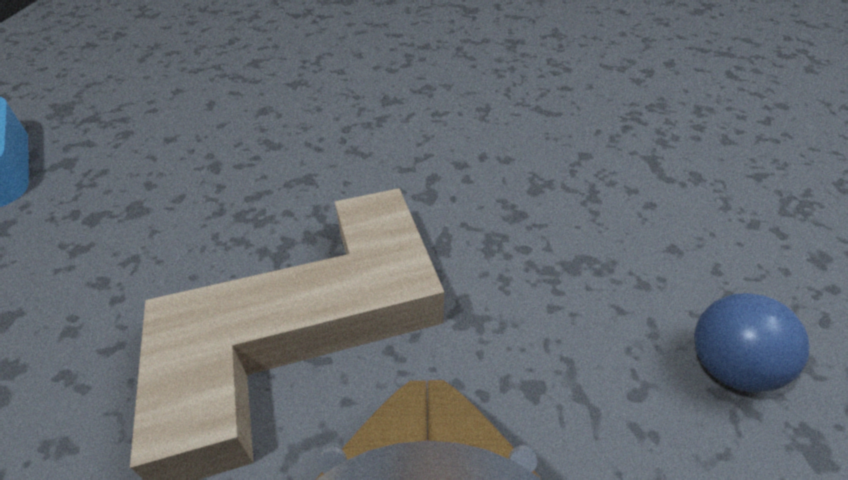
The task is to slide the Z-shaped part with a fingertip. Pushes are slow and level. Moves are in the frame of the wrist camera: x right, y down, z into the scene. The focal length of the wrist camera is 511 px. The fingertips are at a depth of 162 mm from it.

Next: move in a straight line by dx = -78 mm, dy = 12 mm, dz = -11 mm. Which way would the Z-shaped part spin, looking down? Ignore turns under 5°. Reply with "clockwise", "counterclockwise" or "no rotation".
clockwise

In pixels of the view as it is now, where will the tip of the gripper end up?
[164, 447]

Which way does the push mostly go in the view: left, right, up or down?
left

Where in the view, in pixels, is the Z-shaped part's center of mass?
[300, 312]
